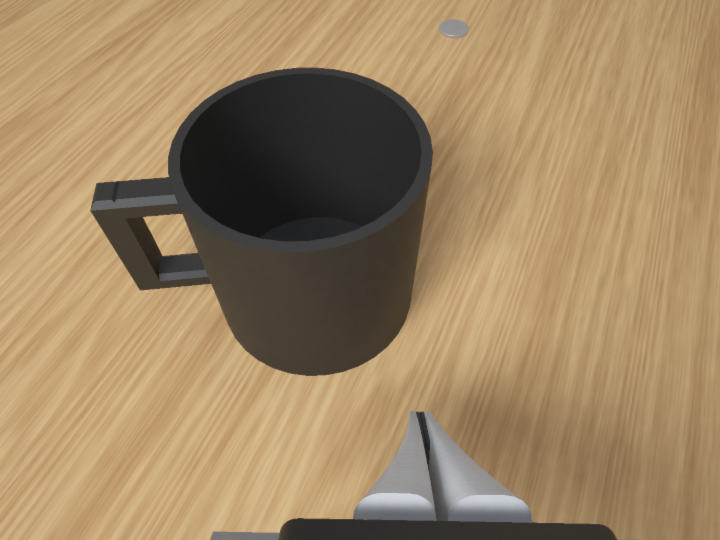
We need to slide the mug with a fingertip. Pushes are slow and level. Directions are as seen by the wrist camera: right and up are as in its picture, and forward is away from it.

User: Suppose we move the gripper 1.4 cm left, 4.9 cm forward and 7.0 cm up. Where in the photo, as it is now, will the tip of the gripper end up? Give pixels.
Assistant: (369, 216)

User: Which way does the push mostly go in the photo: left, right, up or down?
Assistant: up

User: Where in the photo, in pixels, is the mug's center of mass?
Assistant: (296, 242)

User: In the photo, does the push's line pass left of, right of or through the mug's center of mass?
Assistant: Right of it

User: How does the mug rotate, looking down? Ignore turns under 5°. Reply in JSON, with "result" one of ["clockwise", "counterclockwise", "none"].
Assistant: {"result": "counterclockwise"}
